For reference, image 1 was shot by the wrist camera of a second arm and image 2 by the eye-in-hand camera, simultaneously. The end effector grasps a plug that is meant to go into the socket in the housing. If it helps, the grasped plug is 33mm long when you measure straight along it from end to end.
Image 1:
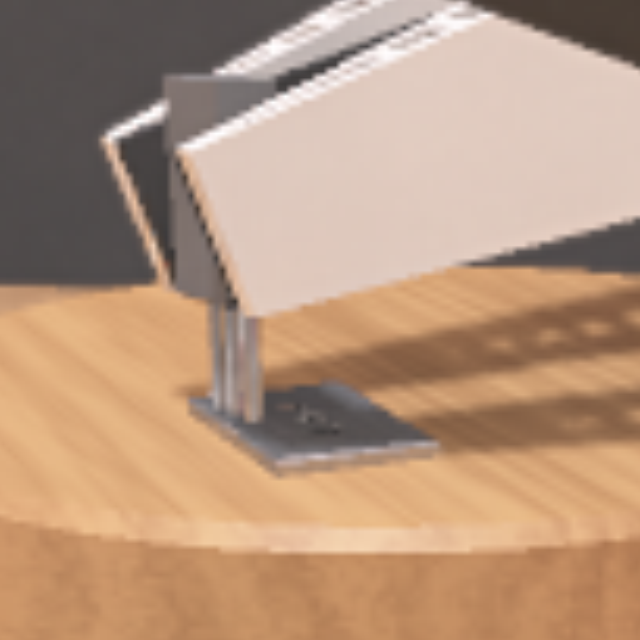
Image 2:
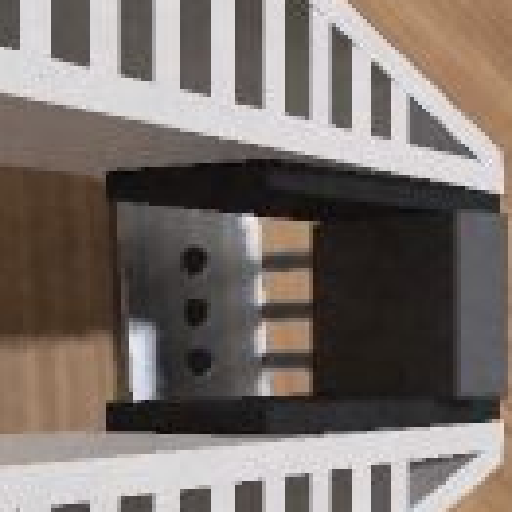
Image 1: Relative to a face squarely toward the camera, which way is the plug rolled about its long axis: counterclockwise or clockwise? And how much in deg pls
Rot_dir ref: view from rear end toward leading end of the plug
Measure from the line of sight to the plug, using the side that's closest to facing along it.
counterclockwise, 18 degrees

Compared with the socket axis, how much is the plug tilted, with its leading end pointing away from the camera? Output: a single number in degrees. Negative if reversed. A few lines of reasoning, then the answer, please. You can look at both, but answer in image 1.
If it were straight, the plug would be seen about 75° from end-on
It's seen about 81° from end-on
Its rear end leans 81 - 75 = 6° away from the camera, so its leading end points toward the camera
So: -6

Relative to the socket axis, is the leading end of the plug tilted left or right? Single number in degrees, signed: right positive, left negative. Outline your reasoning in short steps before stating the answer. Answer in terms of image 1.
Leading end at (238, 412)
30 mm back along its center line: (220, 109)
If it were straight, that would be at (219, 112)
The difference has a component of 1.0 px right
At about 10.53 px/mm, that's 1.0 / 10.53 = 0.1 mm
Its rear end leans asin(0.1 / 30) = 0° that way
So: 0

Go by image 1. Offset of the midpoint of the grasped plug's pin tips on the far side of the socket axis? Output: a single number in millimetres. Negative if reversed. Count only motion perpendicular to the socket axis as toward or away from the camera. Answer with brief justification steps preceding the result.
Image 1: leading end at (238, 412), socket at (311, 418)
Image 2: leading end at (268, 311), socket at (198, 311)
Let g be the gap along the axis, d the offset away from image 1's camera, and s the offset to the right in image 1
s ≈ -7.2 mm
In image 1 it looks 0.7 mm out along the axis: 0.97 g + 0.25 d = 0.7
In image 2 it looks 1.4 mm across the axis (down is positive): 0.87 d - 0.49 s = 1.4
Solving: g = 1.4 mm, d = -2.4 mm
So: -2.4

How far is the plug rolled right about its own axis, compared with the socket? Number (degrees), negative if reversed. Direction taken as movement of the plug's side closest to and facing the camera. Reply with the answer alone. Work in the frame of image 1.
0
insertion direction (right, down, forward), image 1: [-0.02, 0.93, 0.38]
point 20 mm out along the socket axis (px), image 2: (321, 286)
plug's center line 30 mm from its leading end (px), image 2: (460, 305)
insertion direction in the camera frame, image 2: [-0.64, 0.10, 0.76]
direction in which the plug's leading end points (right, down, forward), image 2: [-0.62, 0.00, 0.79]
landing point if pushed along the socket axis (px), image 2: (259, 313)
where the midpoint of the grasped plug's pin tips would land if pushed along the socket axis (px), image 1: (239, 426)

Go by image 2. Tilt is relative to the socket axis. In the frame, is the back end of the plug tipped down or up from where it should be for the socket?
down

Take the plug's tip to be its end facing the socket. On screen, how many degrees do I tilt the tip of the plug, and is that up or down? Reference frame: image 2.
5°, down
